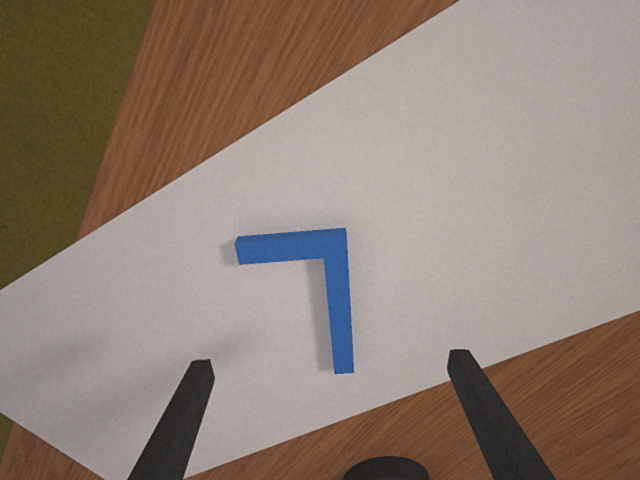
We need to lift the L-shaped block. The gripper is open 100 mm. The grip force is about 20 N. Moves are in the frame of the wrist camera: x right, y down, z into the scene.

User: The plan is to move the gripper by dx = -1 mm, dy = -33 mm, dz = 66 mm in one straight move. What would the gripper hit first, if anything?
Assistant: Nothing

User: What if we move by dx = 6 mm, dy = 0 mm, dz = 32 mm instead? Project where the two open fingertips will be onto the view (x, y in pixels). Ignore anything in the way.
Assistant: (244, 343) and (435, 336)

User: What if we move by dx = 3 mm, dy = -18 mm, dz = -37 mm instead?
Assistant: (181, 359) and (507, 346)

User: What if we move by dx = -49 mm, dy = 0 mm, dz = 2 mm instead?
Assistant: (100, 367) and (331, 357)

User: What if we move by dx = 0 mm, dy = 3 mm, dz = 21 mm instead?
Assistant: (227, 357) and (431, 349)
